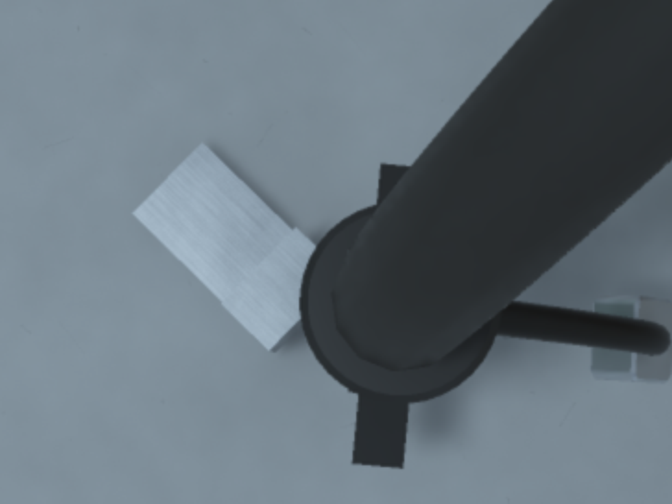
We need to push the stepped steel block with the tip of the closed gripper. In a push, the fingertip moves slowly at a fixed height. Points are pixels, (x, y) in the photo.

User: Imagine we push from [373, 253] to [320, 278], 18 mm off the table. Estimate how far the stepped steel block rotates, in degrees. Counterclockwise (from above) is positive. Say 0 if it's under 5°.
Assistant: -17
